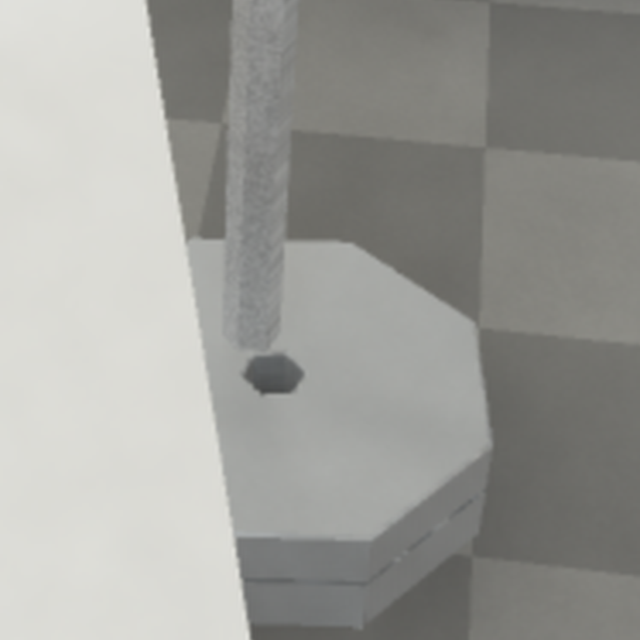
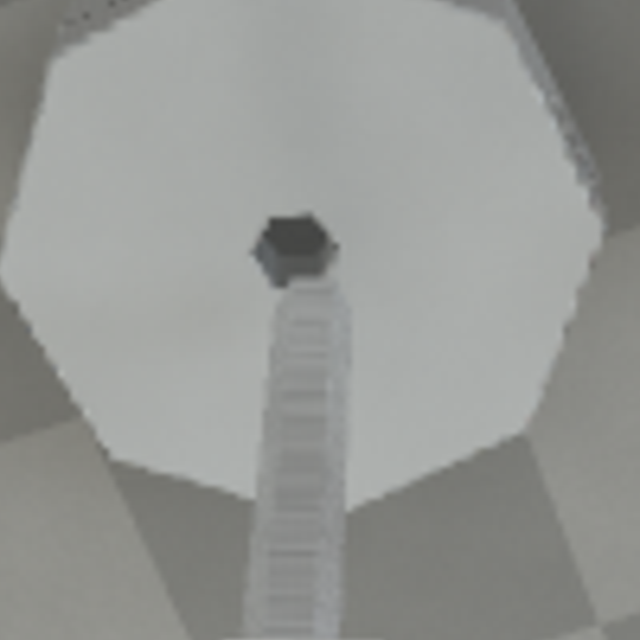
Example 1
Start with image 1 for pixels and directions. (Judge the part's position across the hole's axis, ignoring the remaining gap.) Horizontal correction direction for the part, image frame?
right
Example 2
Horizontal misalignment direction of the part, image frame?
left
